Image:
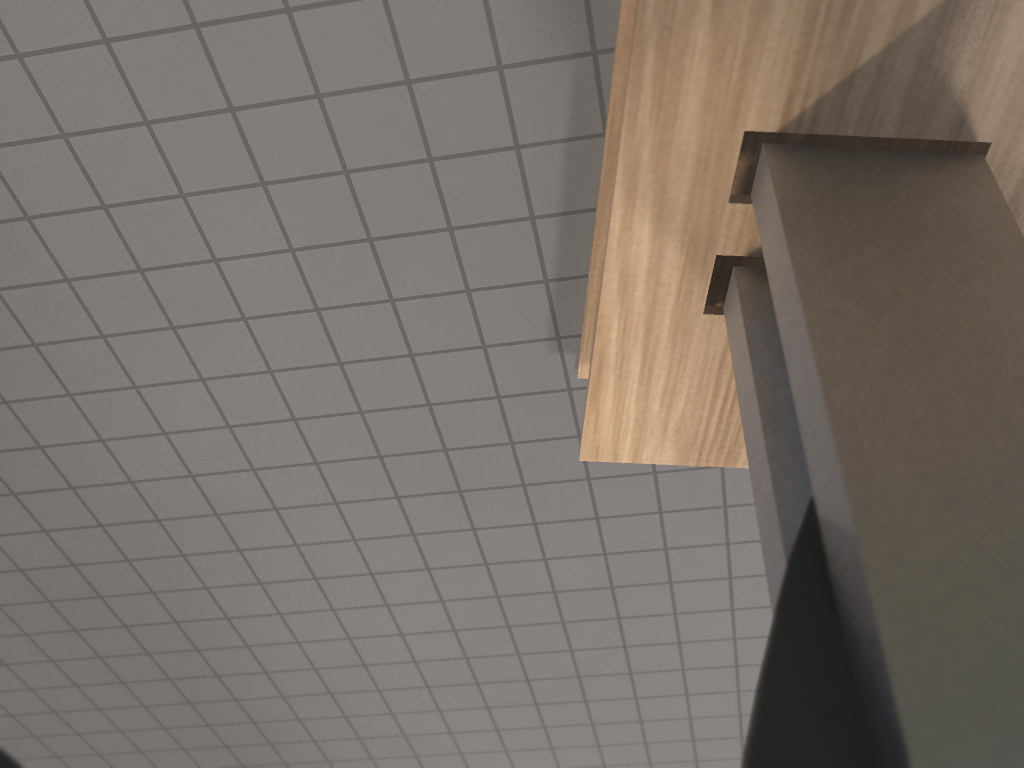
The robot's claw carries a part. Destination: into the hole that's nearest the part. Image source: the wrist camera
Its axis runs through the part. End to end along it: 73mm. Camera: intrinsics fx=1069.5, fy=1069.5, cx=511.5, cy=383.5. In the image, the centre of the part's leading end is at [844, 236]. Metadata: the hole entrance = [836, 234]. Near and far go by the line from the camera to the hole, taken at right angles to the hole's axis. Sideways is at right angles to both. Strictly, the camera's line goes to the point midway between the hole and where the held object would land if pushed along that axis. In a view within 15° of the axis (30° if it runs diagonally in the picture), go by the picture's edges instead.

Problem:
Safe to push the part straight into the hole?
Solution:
Yes. It's lined up and straight, so push it straight in.
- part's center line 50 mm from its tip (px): [954, 602]
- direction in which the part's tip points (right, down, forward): [0.03, -0.72, 0.70]
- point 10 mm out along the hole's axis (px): [852, 291]
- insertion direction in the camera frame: [0.03, -0.72, 0.69]
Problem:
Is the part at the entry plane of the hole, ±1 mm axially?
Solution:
yes
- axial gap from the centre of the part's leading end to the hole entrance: 0 mm
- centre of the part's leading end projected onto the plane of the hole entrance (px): [843, 234]
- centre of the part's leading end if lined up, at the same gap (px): [836, 236]
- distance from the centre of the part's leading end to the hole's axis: 1 mm
